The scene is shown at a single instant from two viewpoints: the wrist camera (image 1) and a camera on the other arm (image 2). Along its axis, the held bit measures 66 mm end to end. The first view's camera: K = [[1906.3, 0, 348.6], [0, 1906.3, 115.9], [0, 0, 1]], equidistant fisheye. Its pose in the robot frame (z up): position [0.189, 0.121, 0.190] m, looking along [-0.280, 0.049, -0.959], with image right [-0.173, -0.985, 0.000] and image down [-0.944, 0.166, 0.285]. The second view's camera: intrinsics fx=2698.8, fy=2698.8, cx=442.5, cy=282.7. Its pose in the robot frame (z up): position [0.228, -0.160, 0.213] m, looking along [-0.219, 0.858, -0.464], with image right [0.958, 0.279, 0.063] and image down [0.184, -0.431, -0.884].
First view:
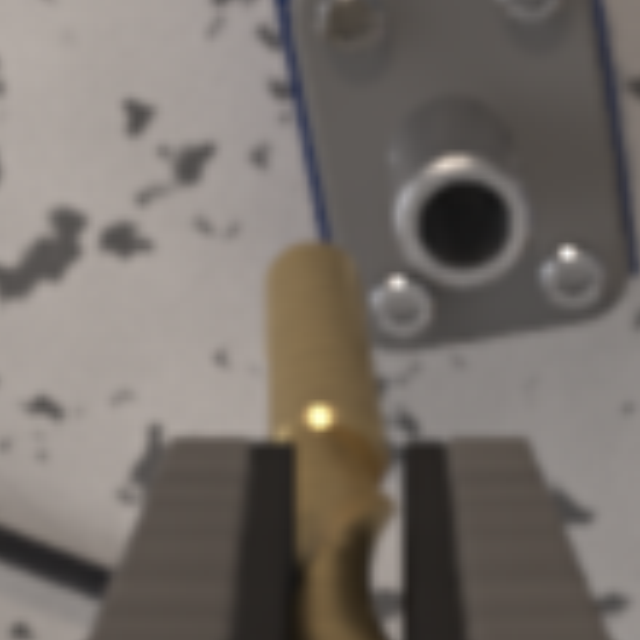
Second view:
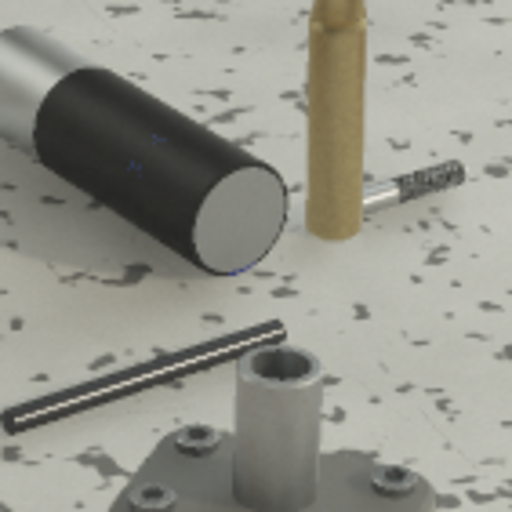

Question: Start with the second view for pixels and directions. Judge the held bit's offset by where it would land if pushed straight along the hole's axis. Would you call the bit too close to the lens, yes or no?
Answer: No

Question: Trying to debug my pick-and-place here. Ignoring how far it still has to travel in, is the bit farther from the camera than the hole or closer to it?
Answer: Farther

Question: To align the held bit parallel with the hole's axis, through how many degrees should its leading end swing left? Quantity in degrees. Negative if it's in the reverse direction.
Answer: 2

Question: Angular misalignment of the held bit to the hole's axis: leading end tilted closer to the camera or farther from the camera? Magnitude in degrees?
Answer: farther, 3°

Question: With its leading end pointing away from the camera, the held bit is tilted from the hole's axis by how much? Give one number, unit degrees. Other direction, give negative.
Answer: 3

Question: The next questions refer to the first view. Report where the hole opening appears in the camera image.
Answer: [464, 225]

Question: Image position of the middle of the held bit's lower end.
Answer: [312, 283]

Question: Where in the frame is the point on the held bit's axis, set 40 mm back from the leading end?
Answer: [338, 554]

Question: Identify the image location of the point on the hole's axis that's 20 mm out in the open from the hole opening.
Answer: [480, 320]

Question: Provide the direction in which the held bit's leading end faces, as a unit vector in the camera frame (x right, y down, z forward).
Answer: [-0.05, -0.29, 0.96]

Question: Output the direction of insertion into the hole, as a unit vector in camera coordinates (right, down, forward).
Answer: [0.00, -0.28, 0.96]

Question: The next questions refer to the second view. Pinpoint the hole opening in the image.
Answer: [280, 364]

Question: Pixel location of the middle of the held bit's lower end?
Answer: [333, 230]

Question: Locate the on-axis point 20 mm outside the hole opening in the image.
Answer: [286, 222]

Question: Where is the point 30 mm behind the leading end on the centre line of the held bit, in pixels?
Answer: [337, 14]

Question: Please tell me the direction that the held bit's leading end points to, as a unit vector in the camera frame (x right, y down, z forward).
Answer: [-0.04, 0.86, 0.51]

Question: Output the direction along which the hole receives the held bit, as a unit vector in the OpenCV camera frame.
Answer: [-0.06, 0.88, 0.46]

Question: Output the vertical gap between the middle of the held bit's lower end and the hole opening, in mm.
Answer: 14 mm

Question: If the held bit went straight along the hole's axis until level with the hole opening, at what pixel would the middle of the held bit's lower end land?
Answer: [328, 327]

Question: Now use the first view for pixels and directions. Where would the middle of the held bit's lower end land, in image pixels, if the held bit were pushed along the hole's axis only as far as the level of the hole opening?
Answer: [315, 219]

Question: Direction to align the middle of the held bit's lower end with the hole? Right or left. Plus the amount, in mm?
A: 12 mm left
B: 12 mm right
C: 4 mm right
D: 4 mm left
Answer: B
